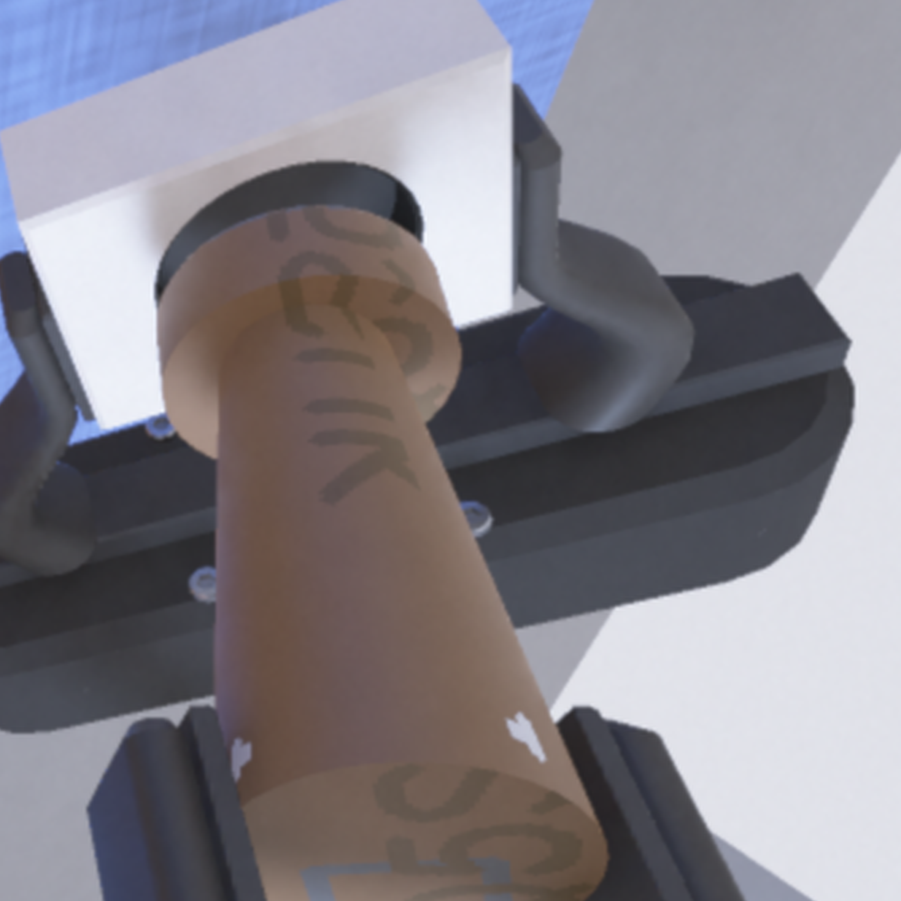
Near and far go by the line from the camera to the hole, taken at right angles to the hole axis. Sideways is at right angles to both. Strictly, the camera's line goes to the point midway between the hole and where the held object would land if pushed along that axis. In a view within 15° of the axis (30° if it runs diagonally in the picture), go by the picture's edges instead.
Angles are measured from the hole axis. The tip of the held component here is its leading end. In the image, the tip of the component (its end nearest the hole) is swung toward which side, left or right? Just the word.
right

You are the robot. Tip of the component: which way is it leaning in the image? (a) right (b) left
a

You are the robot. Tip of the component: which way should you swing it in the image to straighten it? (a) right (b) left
b

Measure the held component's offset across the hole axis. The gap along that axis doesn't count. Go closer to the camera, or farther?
Farther.

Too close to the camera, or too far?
Too close.

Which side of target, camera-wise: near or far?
Near.

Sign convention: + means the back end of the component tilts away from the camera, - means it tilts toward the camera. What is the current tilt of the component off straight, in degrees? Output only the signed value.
-5

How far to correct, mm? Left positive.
-1 mm

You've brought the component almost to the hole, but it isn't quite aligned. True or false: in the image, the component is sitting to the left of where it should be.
True
